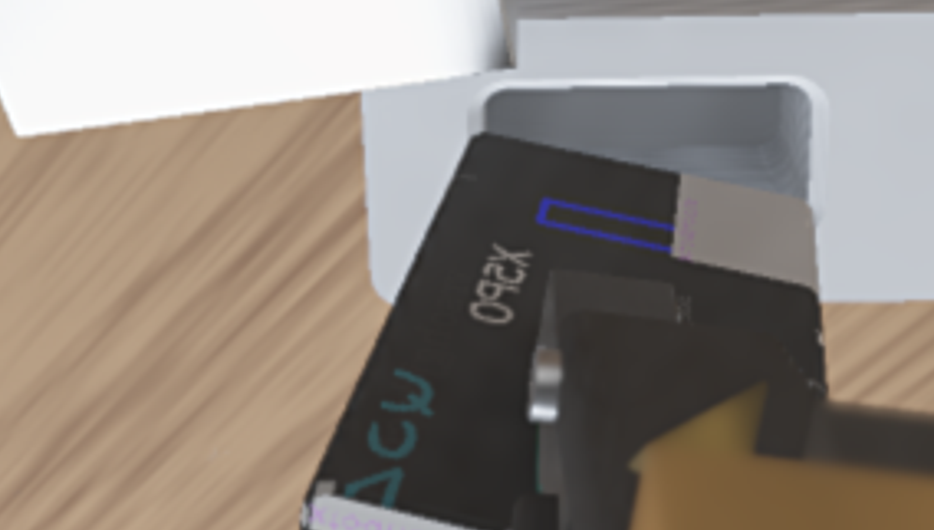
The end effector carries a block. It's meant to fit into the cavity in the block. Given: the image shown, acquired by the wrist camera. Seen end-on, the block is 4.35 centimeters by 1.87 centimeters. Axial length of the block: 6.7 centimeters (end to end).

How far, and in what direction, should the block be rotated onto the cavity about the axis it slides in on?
9.4 degrees counterclockwise

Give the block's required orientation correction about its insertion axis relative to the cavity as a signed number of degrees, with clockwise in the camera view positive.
-9.4°

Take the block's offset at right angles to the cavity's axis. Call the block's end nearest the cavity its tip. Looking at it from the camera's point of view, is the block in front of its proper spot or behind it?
front

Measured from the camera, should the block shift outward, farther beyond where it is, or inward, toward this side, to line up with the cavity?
Outward

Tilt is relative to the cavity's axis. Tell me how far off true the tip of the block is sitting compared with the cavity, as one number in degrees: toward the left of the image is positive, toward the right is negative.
-8.7°

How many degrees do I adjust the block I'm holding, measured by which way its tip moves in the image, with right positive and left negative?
-8.7°

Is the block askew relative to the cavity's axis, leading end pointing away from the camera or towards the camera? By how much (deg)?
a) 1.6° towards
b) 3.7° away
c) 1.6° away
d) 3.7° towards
b

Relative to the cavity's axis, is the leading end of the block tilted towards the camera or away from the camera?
away
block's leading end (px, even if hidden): (628, 229)
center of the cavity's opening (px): (647, 162)
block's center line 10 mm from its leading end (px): (620, 271)
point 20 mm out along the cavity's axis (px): (661, 239)
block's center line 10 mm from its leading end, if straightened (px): (634, 274)
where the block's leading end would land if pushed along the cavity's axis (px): (617, 147)
